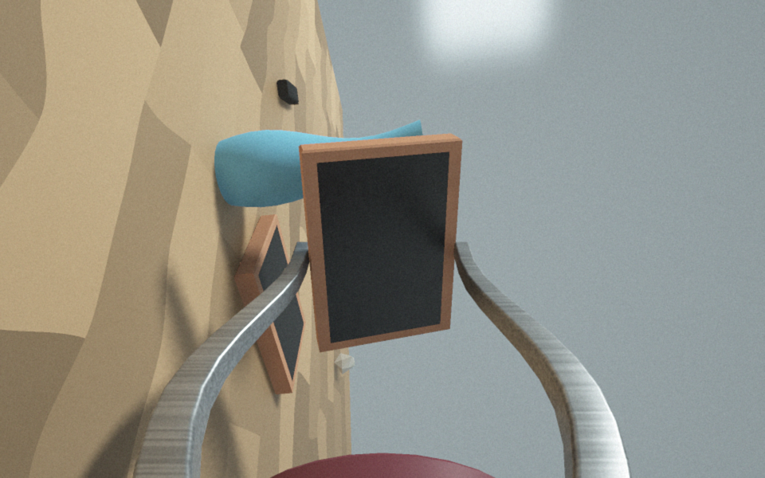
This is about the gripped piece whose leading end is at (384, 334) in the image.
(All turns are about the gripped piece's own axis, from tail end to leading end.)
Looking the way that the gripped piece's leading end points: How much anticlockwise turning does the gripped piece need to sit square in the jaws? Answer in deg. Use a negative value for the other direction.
-15
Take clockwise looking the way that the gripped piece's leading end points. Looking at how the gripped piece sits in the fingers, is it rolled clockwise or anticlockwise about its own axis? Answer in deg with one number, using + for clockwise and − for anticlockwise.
-15
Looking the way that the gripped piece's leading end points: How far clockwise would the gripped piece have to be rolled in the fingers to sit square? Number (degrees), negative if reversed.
15
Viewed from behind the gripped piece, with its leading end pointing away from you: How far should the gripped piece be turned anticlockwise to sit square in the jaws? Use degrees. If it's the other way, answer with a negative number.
-15
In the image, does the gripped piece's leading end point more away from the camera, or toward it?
away
